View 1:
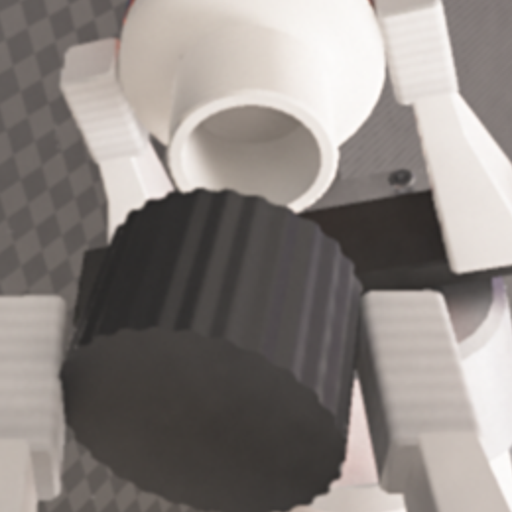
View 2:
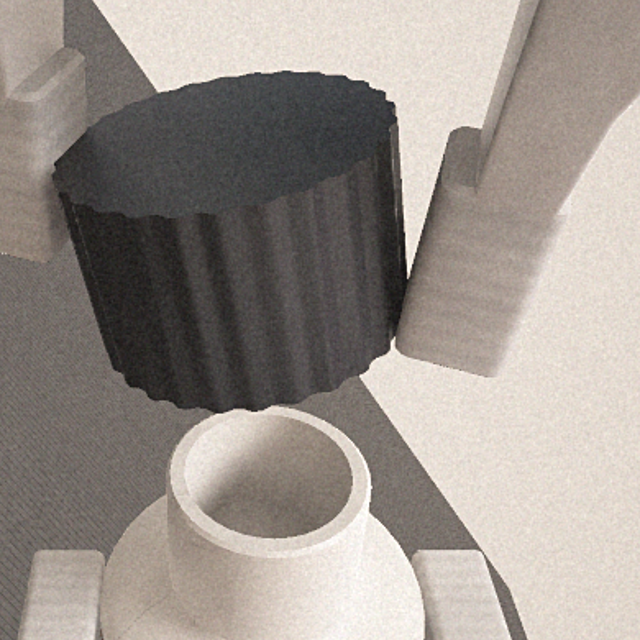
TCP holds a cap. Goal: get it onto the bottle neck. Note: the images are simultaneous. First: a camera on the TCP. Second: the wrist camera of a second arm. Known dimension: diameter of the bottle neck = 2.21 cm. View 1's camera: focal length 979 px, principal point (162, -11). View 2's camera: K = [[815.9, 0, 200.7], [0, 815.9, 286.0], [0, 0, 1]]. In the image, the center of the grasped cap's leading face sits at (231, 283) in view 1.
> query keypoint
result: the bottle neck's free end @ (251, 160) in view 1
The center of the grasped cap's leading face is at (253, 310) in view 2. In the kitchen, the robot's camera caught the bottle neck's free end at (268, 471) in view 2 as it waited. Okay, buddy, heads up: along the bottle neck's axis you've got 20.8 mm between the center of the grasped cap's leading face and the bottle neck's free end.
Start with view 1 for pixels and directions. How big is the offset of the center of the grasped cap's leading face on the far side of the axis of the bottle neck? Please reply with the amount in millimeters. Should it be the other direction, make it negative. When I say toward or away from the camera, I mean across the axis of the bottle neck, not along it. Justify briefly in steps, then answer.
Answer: View 1: leading end at (231, 283), bottle neck at (251, 160)
View 2: leading end at (253, 310), bottle neck at (268, 471)
Let g be the gap along the axis, d the offset away from view 1's camera, and s the offset to the right in view 1
s ≈ -2.4 mm
In view 1 it looks 13.5 mm out along the axis: 0.65 g + 0.76 d + 0.01 s = 13.5
In view 2 it looks 14.7 mm out along the axis: 0.7 g - 0.71 d - 0.1 s = 14.7
Solving: g = 20.7 mm, d = 0.1 mm
So: +0.1
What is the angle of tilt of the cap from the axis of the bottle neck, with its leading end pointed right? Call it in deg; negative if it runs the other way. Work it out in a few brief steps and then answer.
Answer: Leading end at (231, 283)
10 mm back along its center line: (213, 358)
If it were straight, that would be at (230, 358)
The difference has a component of 17.8 px left
At about 9.73 px/mm, that's 17.8 / 9.73 = 1.8 mm
Its rear end leans asin(1.8 / 10) = 10° that way, so its leading end points right
So: +10
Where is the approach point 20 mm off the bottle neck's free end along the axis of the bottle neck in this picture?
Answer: (253, 278)
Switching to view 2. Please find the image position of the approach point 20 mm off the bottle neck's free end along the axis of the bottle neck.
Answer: (277, 320)
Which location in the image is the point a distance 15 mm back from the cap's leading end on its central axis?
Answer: (226, 166)
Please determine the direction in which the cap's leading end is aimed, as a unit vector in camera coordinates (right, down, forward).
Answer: [0.18, 0.83, 0.53]
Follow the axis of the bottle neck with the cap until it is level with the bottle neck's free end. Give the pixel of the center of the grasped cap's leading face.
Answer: (246, 467)
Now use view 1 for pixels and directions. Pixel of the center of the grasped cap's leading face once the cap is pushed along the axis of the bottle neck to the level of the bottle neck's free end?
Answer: (233, 160)
